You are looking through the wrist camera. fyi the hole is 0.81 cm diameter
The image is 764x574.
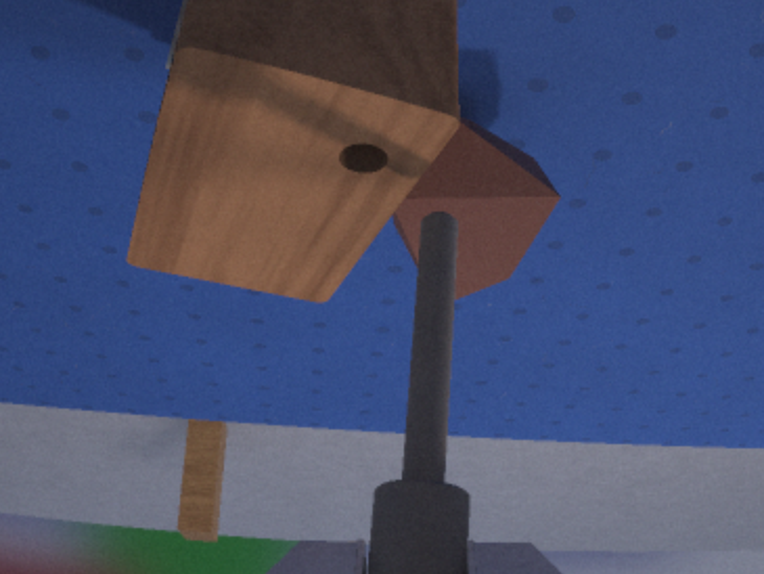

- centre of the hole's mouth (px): (363, 158)
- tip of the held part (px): (440, 218)
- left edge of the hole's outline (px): (338, 158)
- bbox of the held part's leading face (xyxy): [427, 211, 453, 225]
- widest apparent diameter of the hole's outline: 49 px
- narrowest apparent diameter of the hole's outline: 29 px
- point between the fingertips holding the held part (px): (415, 556)
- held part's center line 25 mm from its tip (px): (431, 357)
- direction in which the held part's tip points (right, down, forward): [0.07, -0.90, 0.42]
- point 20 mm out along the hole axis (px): (357, 265)
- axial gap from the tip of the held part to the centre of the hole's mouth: 7.4 mm
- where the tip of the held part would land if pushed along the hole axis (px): (440, 182)
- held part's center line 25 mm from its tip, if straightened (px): (439, 358)

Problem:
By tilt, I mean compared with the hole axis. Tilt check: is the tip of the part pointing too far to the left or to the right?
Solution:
right

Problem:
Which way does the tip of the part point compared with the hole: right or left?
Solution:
Right

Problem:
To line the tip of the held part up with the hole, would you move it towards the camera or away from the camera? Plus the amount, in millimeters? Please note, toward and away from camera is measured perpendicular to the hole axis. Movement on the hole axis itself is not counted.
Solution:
6.0 mm towards

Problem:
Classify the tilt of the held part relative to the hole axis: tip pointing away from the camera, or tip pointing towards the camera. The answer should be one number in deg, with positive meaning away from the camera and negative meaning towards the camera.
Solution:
0.8
